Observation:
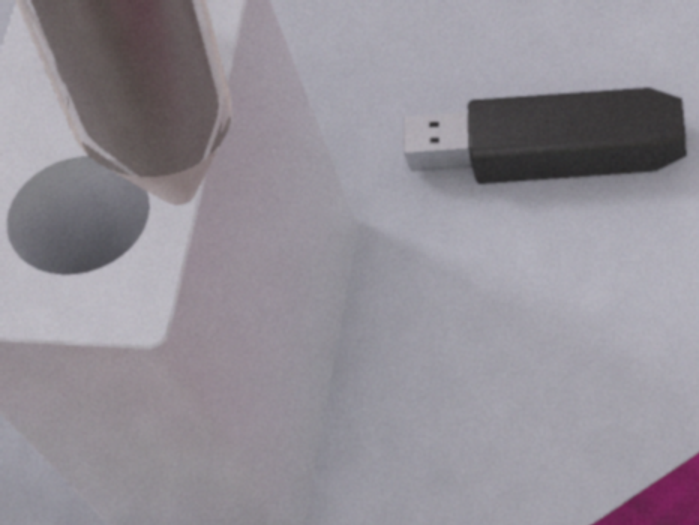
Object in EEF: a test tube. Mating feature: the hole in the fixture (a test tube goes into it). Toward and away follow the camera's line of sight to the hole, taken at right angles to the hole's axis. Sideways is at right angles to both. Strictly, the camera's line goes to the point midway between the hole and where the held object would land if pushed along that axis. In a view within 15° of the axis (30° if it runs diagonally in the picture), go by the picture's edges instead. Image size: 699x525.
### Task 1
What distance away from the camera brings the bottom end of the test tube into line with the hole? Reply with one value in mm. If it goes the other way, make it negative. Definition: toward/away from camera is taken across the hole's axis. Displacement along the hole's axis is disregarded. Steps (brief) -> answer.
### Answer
Leading end at [177, 189], hole at [78, 214]
Gap along the axis ≈ 16.5 mm
Pushed straight in, it lands at [220, 265]
Its miss has a component of 111.9 px toward the camera
Scale that way ≈ 6.31 px/mm
Offset = 111.9 / 6.31 = 17.7 mm
=> 17.7

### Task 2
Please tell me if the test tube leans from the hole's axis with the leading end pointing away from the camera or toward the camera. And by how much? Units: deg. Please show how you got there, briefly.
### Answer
If it were straight, the test tube would be seen about 40° from end-on
It's seen about 34° from end-on
Its upper end leans 40 - 34 = 6° toward the camera, so its leading end points away from the camera
=> Away, 6 deg

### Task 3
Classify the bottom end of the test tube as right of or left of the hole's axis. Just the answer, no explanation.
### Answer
Right

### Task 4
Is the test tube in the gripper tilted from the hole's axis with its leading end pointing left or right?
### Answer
Left

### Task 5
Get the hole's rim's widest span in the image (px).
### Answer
146 px

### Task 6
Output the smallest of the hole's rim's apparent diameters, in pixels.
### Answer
114 px

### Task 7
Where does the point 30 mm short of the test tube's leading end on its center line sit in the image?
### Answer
[121, 22]

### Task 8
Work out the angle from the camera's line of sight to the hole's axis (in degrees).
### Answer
41 deg

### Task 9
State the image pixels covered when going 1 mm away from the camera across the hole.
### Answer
6.2

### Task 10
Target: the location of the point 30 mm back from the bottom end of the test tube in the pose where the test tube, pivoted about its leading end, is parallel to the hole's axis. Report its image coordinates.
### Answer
[77, 12]
